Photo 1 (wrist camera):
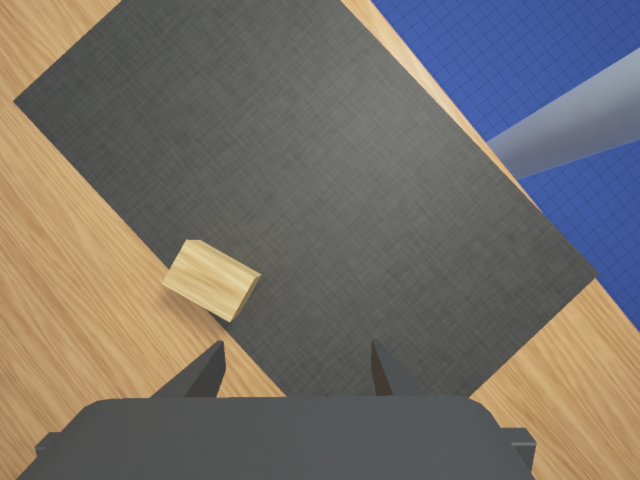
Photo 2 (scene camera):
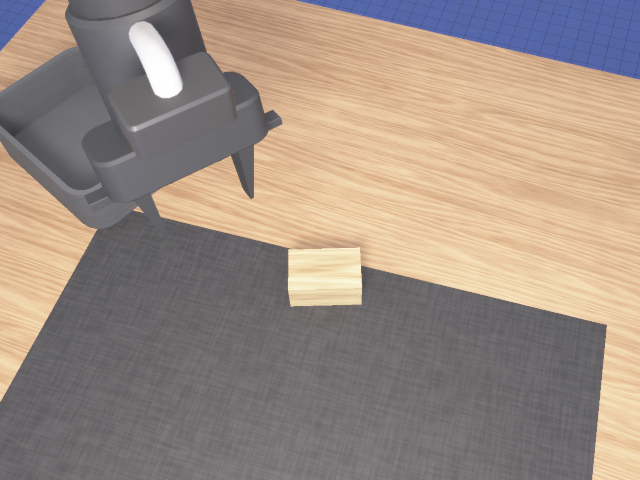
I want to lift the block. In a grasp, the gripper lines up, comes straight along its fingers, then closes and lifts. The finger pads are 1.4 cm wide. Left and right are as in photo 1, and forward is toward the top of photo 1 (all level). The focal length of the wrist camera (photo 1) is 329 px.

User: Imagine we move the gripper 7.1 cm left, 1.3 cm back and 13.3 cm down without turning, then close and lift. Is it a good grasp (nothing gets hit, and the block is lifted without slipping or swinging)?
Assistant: No
